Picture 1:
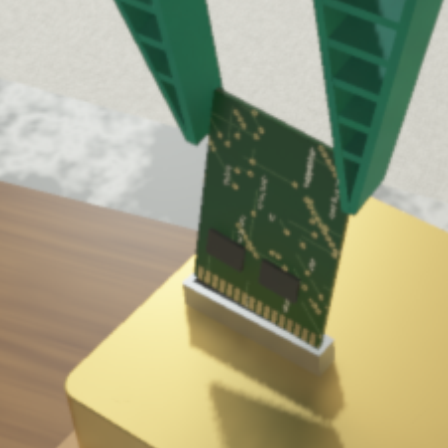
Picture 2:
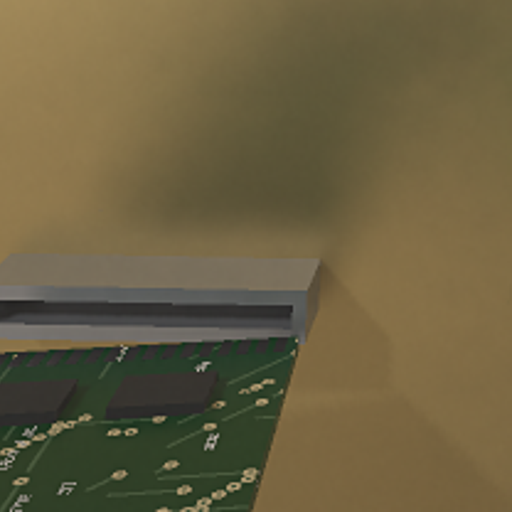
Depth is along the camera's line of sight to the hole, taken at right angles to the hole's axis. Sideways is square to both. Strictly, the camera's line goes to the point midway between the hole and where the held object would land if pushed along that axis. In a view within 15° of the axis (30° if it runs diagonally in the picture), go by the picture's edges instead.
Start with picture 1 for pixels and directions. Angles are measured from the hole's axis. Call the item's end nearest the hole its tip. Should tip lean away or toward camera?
away
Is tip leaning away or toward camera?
toward
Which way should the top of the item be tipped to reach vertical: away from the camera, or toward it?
toward
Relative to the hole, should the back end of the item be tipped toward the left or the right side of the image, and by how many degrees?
Toward the left side, 10 degrees
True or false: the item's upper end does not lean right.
false
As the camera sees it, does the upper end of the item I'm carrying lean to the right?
Yes
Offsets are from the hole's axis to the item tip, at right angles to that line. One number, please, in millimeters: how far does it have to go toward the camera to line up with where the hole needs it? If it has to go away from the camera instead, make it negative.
-2.9 mm
